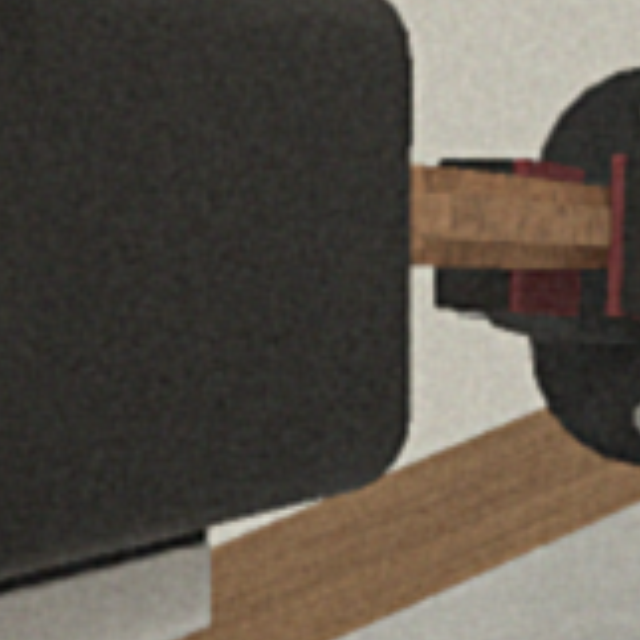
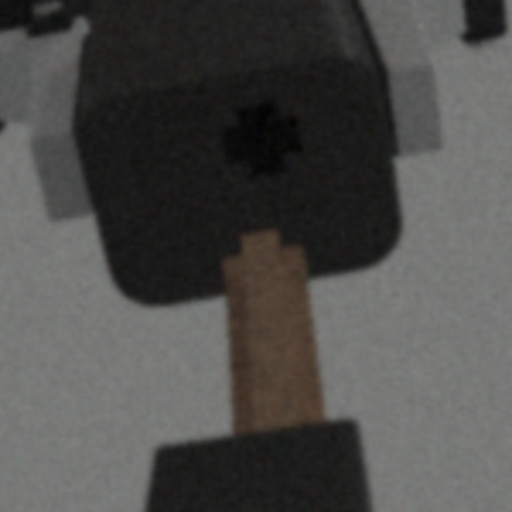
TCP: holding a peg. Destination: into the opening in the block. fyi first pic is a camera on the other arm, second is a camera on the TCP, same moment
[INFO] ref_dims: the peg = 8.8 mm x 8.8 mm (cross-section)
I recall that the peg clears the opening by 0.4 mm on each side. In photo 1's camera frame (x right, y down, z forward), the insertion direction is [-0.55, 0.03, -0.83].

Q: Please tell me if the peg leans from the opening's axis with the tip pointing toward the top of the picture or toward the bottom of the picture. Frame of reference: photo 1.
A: Up
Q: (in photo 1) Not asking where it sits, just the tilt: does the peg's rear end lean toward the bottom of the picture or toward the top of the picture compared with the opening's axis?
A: Down
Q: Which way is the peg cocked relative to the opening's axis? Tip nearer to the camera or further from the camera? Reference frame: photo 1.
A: Nearer
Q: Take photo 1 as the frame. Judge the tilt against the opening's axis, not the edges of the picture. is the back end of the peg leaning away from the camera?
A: yes
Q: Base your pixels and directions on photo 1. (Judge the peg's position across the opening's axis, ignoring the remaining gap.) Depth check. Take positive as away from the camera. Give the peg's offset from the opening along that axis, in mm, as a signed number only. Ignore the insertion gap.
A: +4
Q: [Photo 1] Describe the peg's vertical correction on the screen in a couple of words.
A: Move it up
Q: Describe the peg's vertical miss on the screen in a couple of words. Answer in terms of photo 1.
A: Too far down
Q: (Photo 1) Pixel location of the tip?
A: [398, 215]
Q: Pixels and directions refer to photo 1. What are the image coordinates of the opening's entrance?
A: [308, 191]
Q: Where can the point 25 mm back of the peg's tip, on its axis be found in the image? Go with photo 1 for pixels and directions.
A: [493, 221]
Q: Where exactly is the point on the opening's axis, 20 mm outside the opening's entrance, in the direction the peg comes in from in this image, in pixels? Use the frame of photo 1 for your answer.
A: [417, 191]
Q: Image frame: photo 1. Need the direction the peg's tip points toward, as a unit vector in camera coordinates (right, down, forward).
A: [-0.50, 0.00, -0.87]
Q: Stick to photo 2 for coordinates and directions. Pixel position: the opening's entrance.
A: [262, 141]
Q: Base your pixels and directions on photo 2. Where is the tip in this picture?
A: [265, 264]
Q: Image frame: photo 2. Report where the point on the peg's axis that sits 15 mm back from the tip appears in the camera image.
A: [272, 339]
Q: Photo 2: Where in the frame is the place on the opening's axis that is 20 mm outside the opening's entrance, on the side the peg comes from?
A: [273, 209]
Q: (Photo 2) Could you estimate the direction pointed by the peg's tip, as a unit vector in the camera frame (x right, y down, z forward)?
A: [-0.05, -0.56, 0.83]
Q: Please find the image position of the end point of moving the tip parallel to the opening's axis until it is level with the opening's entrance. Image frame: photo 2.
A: [251, 173]
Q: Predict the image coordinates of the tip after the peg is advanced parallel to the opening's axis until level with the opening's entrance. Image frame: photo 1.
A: [261, 217]
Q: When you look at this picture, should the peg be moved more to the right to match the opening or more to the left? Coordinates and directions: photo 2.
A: right
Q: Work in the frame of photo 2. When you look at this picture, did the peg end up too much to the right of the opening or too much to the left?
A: left
